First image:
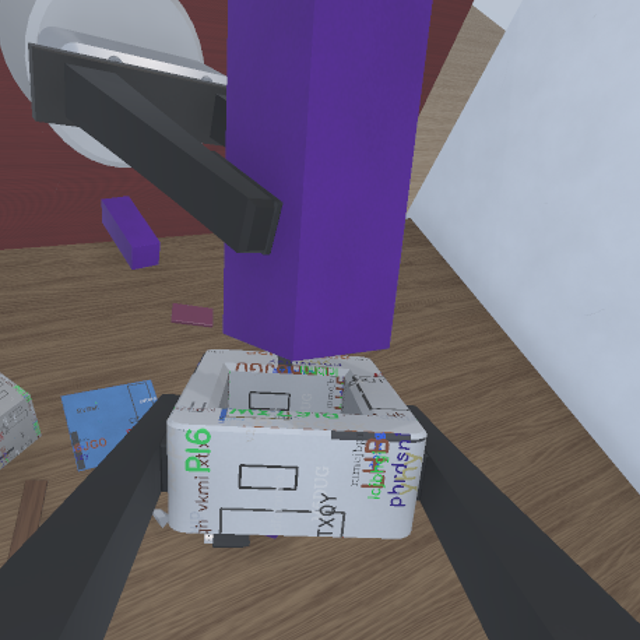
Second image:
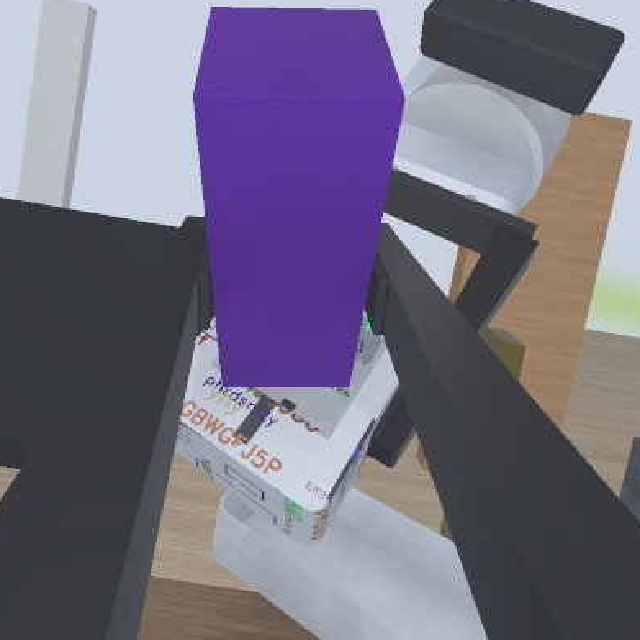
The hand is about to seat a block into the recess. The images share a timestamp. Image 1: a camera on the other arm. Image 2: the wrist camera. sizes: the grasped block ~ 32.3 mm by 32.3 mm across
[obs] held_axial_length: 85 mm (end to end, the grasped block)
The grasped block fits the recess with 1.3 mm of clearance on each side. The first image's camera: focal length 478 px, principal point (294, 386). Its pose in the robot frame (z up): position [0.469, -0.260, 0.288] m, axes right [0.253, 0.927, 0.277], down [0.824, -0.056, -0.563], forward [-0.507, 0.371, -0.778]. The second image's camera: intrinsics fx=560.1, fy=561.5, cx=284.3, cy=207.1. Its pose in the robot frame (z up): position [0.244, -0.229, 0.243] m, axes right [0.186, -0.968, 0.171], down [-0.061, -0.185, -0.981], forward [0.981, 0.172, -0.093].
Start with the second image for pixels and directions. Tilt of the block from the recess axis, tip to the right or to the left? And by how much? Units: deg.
0°
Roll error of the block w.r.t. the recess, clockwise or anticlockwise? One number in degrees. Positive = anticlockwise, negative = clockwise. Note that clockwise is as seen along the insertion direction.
34
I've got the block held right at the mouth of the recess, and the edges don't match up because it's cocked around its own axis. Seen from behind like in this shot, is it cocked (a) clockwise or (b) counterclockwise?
b
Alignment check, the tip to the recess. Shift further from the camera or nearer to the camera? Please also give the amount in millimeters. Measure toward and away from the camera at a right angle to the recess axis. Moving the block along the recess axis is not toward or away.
Further, 3 mm
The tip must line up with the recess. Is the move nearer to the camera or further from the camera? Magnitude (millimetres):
Further, 3 mm
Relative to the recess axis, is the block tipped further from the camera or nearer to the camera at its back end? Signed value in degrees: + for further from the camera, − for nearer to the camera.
0
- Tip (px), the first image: (304, 341)
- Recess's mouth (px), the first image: (289, 385)
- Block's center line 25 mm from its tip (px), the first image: (311, 245)
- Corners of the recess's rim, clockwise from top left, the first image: (229, 364), (344, 370), (366, 411), (216, 405)
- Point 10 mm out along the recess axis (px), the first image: (292, 349)
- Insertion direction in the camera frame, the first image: [-0.07, 0.95, 0.31]
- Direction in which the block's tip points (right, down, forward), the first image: [-0.06, 0.95, 0.30]
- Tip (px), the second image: (285, 334)
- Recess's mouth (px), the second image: (304, 349)
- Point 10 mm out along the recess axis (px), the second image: (306, 328)
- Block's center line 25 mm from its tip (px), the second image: (287, 274)
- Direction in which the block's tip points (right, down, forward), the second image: [-0.02, 0.74, 0.68]
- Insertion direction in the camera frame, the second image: [-0.02, 0.74, 0.67]
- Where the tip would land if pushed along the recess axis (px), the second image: (284, 356)
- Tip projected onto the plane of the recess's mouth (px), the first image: (301, 379)
